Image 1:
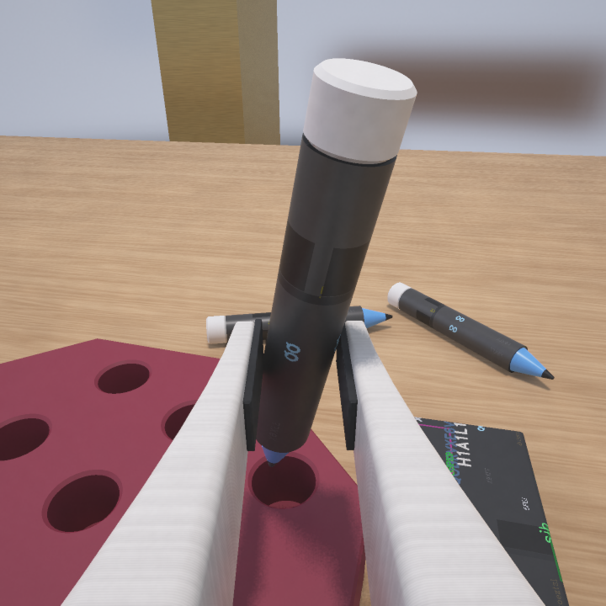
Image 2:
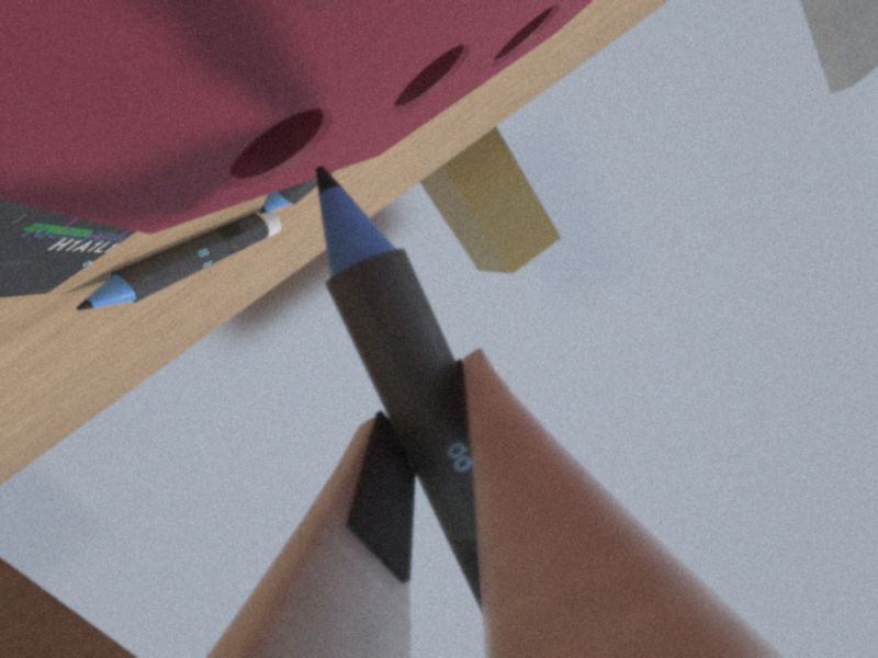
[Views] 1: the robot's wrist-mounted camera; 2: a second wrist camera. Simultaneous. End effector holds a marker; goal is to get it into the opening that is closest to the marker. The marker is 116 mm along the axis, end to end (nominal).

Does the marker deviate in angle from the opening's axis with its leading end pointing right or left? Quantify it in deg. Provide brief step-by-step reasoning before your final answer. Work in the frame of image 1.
Leading end at (271, 464)
50 mm back along its center line: (297, 356)
If it were straight, that would be at (264, 329)
The difference has a component of 31.2 px right
At about 3.94 px/mm, that's 31.2 / 3.94 = 7.9 mm
Its rear end leans asin(7.9 / 50) = 9° that way, so its leading end points left
=> 9 degrees left
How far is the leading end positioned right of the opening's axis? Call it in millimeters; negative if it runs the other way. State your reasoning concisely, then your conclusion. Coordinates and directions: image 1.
Leading end at (271, 464), opening at (283, 478)
Gap along the axis ≈ 6.3 mm
Pushed straight in, it lands at (272, 478)
Its miss has a component of 11.6 px left
Scale that way ≈ 3.14 px/mm
Offset = 11.6 / 3.14 = 3.7 mm
=> -3.7
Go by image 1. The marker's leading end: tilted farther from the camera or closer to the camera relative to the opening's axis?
farther
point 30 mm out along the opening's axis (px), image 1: (281, 405)
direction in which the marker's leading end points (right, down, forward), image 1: [-0.17, 0.75, 0.64]
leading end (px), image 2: (319, 168)
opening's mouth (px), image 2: (282, 150)
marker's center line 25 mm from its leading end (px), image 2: (375, 288)
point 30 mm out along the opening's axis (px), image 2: (380, 280)
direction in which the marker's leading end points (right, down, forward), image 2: [-0.41, -0.91, -0.07]
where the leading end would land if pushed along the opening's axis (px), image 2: (297, 137)
